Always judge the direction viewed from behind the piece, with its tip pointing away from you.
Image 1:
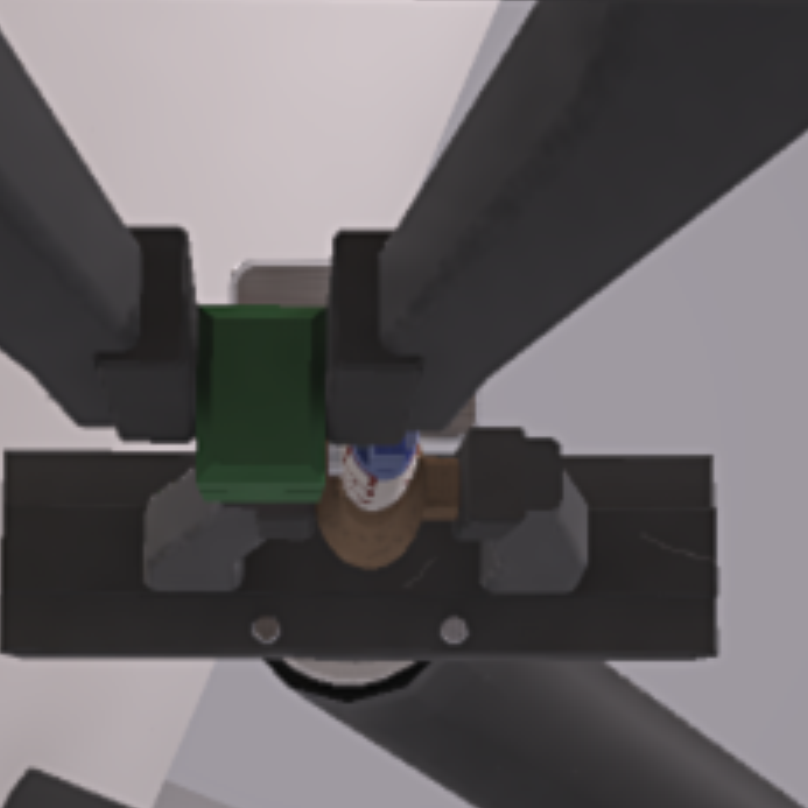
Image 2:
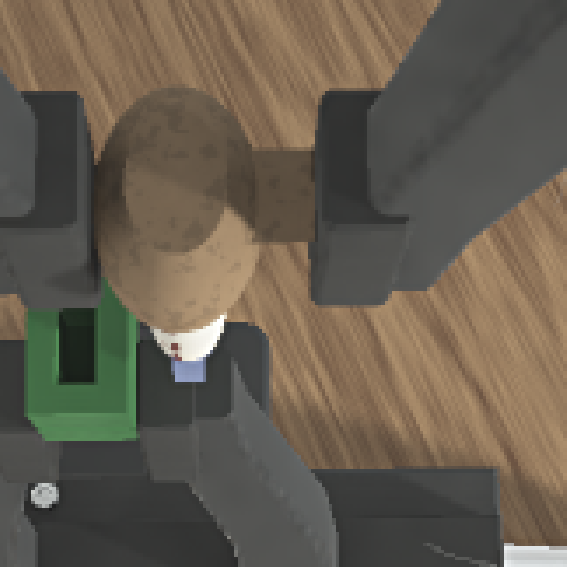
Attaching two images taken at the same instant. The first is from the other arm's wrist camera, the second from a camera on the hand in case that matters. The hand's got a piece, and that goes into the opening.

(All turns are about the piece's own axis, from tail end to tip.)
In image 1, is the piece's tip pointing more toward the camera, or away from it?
toward
